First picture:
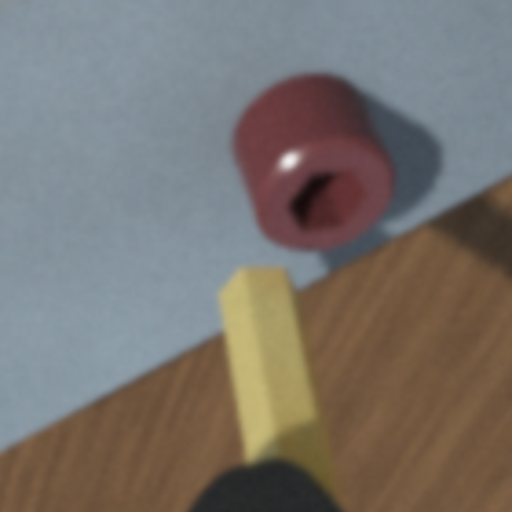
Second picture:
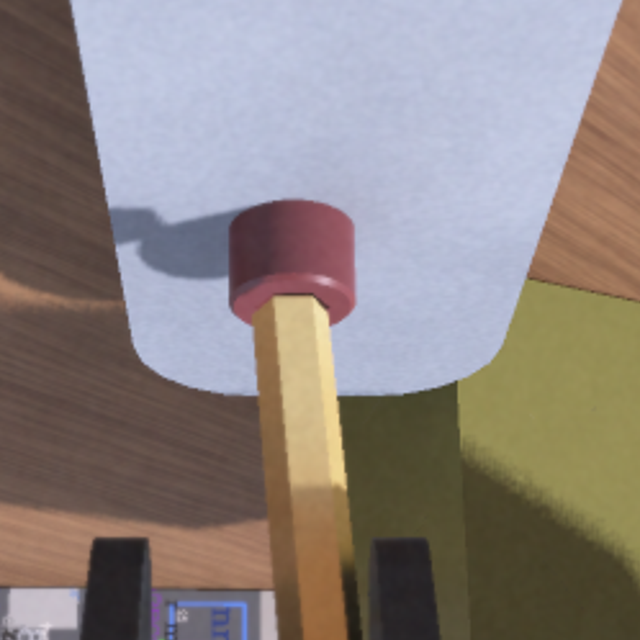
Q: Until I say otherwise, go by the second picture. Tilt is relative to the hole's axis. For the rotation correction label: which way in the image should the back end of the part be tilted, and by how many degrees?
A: Left, 4°
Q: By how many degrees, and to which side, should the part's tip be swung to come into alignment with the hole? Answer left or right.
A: 4 degrees, right
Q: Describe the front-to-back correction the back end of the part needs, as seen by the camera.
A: Leaning away from the camera
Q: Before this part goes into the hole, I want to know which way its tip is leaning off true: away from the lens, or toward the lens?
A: Away from the lens
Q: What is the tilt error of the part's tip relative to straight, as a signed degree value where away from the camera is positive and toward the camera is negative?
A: +5°
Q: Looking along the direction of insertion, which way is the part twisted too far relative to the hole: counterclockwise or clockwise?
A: clockwise
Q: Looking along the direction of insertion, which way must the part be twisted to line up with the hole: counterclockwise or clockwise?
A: counterclockwise
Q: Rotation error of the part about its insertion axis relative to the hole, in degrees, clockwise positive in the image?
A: +4
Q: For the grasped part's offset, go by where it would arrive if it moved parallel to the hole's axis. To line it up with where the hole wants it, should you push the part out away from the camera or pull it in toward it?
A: Push out
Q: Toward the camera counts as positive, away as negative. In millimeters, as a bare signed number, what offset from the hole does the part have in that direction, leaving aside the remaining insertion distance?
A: 6.6
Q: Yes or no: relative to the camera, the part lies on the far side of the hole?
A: No
